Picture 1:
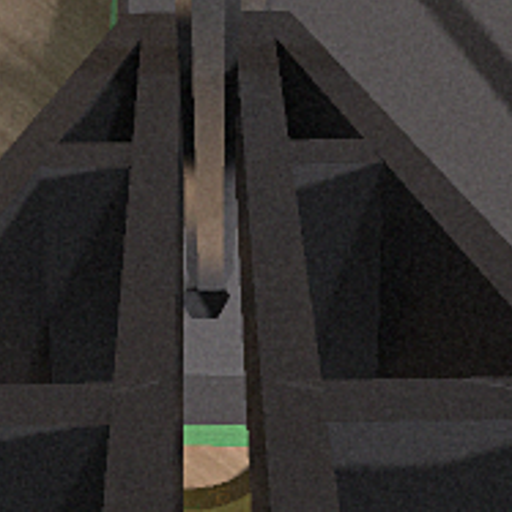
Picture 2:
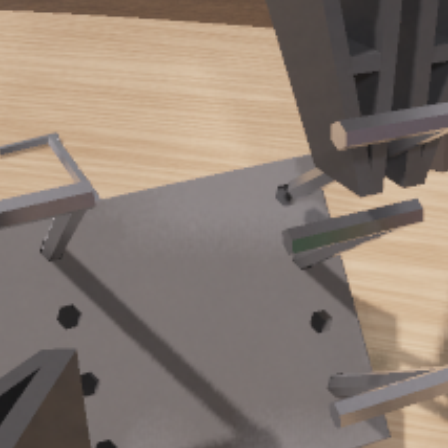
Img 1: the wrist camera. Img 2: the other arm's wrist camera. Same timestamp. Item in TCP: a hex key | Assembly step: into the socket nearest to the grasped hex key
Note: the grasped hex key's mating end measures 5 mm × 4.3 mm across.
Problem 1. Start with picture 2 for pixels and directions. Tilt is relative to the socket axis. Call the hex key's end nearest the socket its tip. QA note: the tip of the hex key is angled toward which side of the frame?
Left
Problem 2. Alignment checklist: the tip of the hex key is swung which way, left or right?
left
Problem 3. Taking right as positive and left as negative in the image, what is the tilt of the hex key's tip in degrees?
-7°
